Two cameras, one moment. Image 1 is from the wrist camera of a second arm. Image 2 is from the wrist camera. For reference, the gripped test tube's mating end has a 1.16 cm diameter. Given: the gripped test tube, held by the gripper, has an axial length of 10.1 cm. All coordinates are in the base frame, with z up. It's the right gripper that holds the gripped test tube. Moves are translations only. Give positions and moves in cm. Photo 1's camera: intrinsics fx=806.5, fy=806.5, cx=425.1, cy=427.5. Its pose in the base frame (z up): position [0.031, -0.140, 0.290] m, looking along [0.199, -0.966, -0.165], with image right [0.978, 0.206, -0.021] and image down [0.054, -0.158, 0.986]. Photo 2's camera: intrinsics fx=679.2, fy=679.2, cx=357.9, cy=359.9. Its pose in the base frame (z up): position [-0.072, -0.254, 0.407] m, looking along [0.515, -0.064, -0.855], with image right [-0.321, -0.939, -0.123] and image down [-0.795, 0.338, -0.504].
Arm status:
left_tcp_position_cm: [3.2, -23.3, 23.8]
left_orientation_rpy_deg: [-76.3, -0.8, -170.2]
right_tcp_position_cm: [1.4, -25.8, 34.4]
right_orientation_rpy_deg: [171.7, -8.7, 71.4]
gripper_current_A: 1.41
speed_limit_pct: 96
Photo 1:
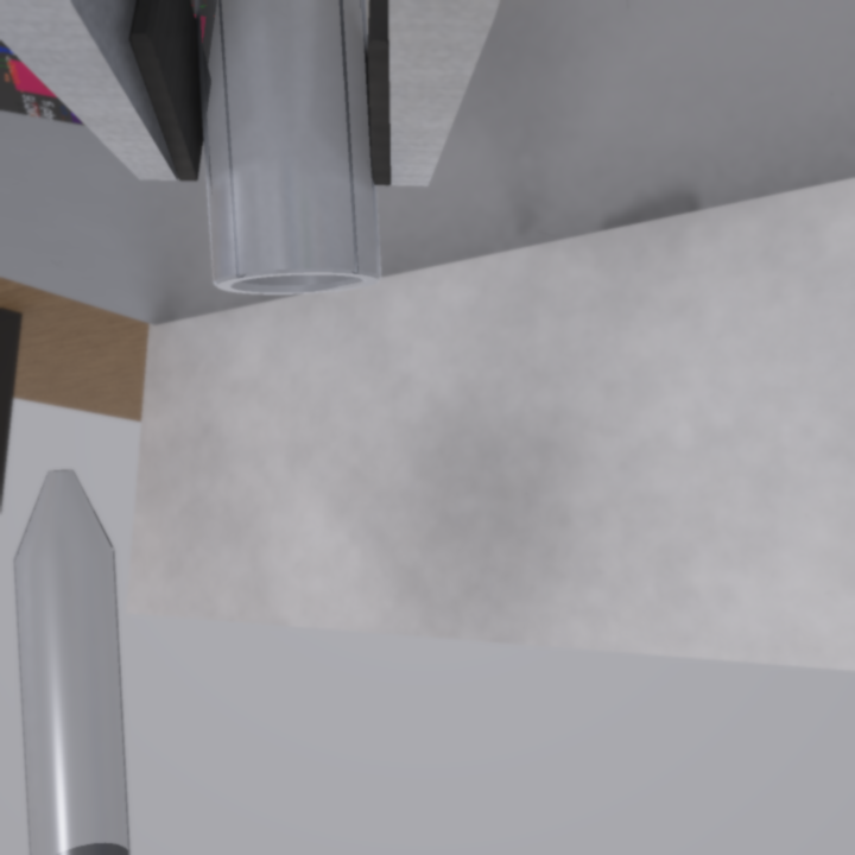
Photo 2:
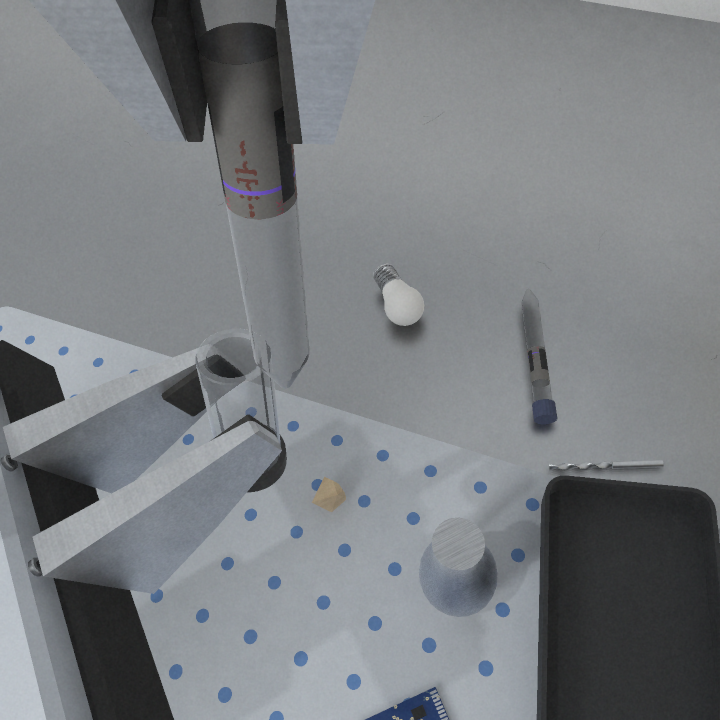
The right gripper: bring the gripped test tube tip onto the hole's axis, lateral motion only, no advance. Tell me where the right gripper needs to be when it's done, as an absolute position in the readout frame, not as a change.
[4.4, -25.0, 34.2]
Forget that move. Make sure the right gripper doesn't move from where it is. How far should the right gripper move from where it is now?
[0.0, 0.0, 0.0]
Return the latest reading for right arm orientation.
[171.7, -8.7, 71.4]
